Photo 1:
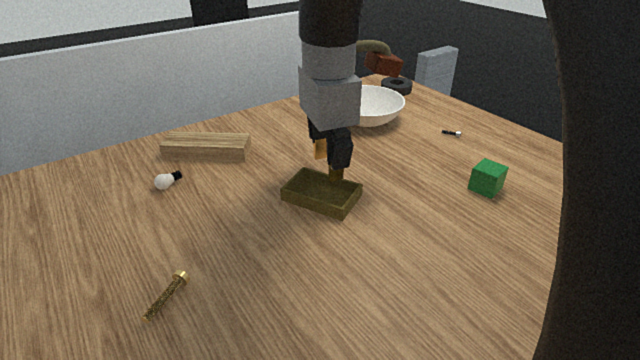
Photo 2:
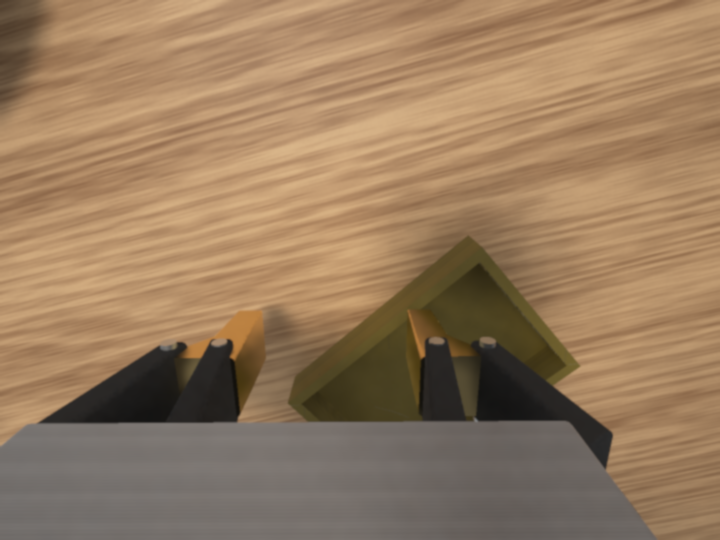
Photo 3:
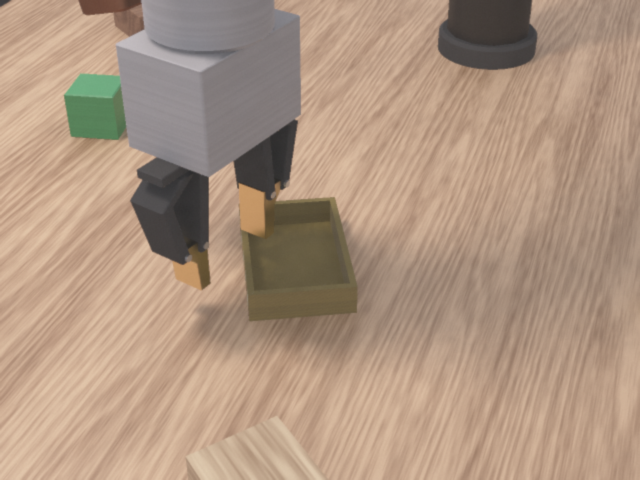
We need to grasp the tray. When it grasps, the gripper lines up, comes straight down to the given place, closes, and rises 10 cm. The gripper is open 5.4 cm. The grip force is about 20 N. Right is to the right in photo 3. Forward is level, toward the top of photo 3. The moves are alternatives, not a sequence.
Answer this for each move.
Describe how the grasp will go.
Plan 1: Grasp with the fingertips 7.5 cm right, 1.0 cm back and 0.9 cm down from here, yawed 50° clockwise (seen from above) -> It's held firmly, and lifts cleanly.
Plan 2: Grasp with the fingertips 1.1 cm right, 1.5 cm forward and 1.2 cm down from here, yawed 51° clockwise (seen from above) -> It's held firmly, and lifts cleanly.
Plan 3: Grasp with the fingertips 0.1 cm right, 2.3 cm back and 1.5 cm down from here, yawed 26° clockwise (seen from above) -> It's held firmly, and lifts cleanly.
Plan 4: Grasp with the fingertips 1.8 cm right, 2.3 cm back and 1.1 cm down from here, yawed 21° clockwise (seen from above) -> It's held firmly, and lifts cleanly.
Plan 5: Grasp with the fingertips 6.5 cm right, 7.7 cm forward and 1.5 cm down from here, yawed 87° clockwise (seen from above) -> A finger catches its edge, and pushes it aside.
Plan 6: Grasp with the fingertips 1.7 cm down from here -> A finger hits the tray on the way in.
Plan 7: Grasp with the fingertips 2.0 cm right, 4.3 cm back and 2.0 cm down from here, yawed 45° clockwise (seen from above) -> A finger hits the tray on the way in.
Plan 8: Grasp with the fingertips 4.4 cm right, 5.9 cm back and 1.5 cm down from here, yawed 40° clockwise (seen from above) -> The fingers miss it, and close on air.
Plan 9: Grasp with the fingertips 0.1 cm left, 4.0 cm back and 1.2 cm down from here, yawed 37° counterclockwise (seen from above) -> The fingers miss it, and close on air.
